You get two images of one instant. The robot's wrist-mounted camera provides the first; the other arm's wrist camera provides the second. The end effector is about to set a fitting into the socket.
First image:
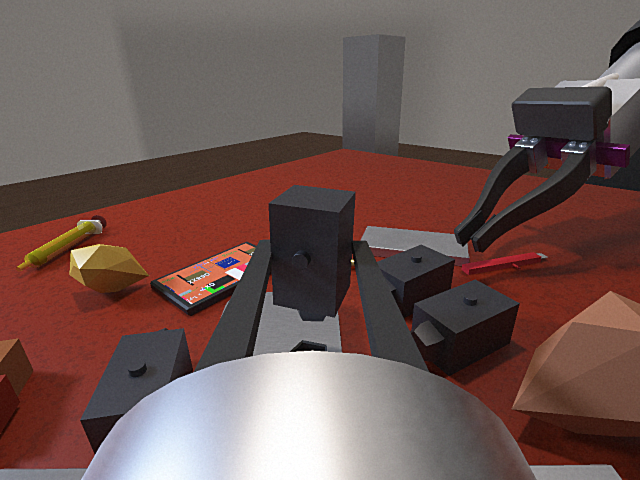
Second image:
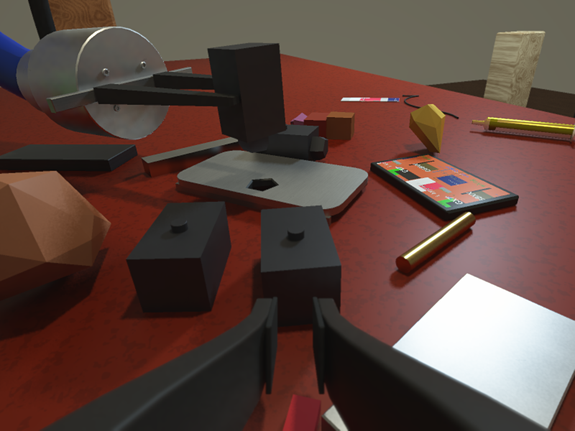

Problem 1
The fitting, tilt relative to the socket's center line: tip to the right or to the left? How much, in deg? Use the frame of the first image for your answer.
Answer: Left, 2°
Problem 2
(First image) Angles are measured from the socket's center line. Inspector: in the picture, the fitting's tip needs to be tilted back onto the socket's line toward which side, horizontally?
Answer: Right
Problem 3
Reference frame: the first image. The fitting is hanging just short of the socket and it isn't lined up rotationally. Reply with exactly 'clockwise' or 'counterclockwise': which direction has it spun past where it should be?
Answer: clockwise
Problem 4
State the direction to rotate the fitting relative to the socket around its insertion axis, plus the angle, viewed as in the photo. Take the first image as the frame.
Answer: counterclockwise, 19°
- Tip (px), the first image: (313, 312)
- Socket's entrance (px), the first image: (308, 354)
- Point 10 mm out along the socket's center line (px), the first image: (307, 340)
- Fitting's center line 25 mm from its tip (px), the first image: (313, 271)
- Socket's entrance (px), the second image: (262, 184)
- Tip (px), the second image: (255, 148)
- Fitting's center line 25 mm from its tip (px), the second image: (251, 111)
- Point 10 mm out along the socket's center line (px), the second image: (260, 171)
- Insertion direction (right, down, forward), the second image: [0.04, 0.88, 0.47]
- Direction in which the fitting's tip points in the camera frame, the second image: [0.07, 0.87, 0.50]
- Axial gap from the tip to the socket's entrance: 28 mm
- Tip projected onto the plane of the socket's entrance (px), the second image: (259, 186)
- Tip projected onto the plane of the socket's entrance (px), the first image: (314, 354)
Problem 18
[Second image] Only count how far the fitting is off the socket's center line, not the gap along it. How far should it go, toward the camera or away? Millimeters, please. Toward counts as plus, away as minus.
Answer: -3 mm
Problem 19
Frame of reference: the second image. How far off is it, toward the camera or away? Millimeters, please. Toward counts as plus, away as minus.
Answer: +3 mm
